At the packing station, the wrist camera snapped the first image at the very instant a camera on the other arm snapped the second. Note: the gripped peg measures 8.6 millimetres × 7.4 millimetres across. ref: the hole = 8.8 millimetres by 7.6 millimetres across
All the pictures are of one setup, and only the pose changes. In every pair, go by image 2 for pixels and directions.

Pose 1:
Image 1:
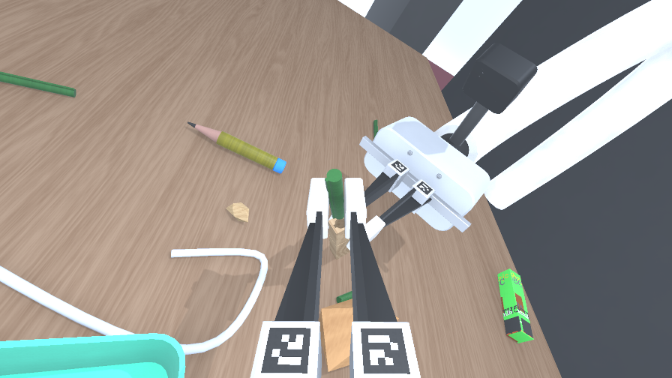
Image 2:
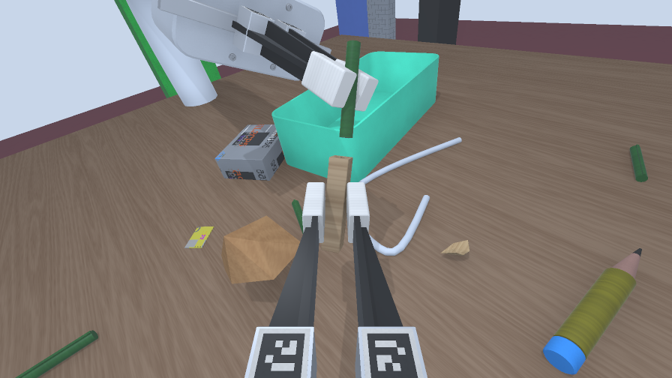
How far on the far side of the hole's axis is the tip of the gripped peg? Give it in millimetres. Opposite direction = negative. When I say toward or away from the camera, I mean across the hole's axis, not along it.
0

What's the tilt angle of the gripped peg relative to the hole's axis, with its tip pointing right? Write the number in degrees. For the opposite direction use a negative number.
1

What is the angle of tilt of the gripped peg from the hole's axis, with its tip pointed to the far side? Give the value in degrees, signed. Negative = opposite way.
-6

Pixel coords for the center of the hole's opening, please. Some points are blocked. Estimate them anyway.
x=341, y=157

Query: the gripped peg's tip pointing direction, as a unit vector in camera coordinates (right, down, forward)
[-0.08, 0.99, 0.12]

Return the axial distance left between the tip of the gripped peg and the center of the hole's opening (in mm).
11

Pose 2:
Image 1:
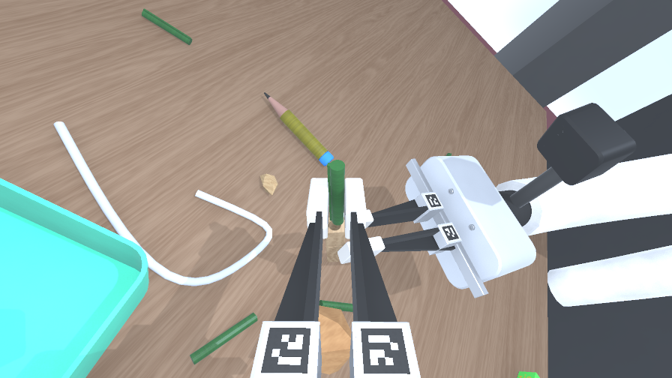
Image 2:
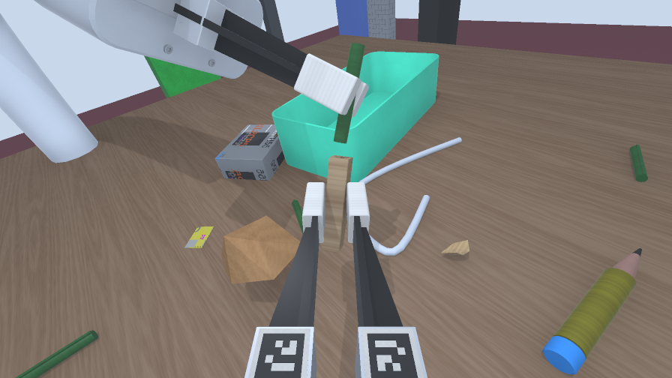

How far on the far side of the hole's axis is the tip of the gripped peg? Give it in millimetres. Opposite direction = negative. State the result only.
-2

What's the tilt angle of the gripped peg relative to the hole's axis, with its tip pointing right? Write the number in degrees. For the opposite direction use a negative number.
-5

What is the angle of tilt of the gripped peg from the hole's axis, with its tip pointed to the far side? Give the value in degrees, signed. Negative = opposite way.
1

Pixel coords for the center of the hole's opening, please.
x=341, y=157

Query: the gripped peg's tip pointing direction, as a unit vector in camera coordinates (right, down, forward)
[-0.18, 0.95, 0.24]

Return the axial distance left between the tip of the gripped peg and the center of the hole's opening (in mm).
8

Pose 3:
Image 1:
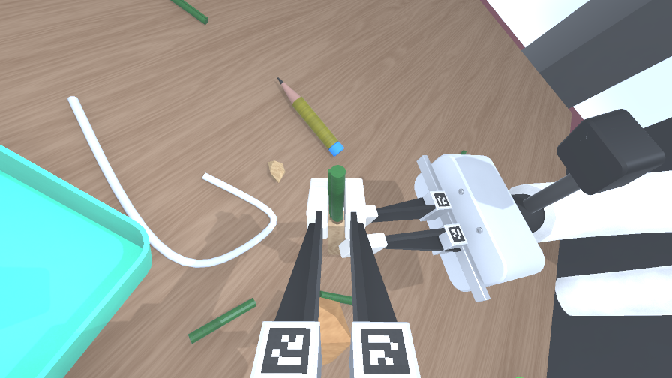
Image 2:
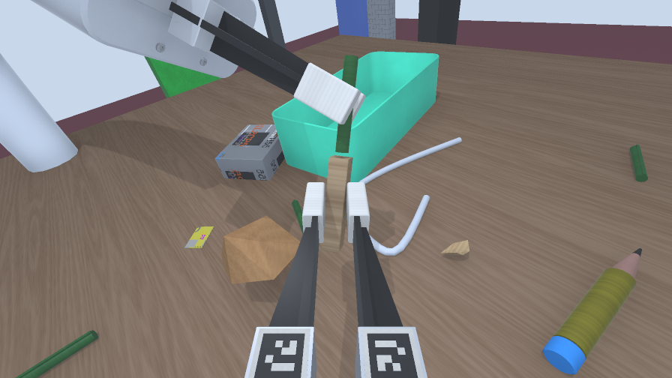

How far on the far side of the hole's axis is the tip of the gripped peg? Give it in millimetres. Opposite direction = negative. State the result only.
0

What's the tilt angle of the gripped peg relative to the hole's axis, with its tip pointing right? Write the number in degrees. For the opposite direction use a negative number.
0

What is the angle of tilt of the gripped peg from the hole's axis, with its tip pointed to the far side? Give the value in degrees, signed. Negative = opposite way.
0

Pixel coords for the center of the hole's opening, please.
x=341, y=157

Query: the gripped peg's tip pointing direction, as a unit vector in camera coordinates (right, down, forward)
[-0.09, 0.97, 0.22]

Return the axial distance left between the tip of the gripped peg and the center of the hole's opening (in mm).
3

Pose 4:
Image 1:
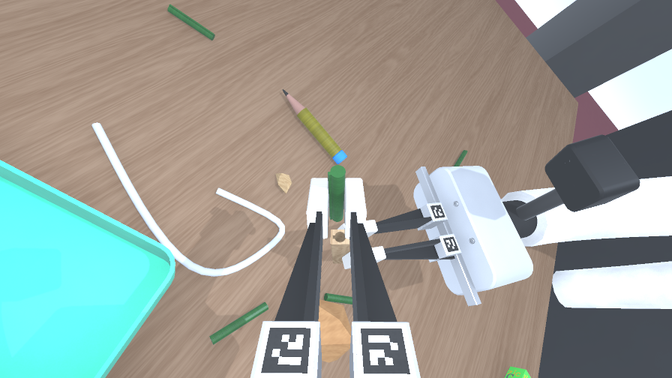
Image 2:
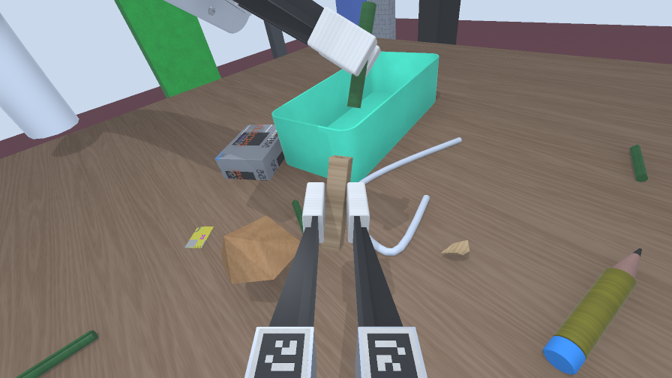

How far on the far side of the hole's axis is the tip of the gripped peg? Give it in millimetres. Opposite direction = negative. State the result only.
1

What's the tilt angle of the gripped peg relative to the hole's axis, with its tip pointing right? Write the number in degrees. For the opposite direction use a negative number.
-3

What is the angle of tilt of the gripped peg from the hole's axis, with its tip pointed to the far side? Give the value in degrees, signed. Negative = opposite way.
2

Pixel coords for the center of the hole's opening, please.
x=341, y=157

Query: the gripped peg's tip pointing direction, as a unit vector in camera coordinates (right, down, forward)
[-0.14, 0.96, 0.26]

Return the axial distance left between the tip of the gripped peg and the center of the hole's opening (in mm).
27

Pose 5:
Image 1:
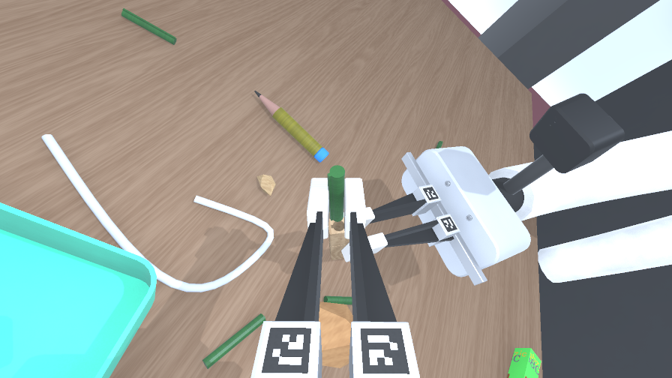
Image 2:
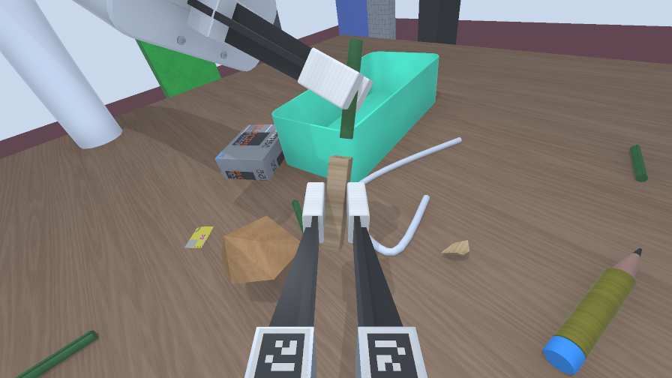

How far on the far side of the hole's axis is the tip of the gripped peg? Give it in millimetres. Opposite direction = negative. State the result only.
0

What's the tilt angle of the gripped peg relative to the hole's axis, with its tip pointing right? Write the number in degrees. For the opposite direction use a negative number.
0

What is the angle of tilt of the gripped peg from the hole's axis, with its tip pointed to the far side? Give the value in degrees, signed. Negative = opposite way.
0

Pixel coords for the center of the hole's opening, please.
x=341, y=157

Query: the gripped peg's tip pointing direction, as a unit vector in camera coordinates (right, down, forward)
[-0.10, 0.97, 0.22]

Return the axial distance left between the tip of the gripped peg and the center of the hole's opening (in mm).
10
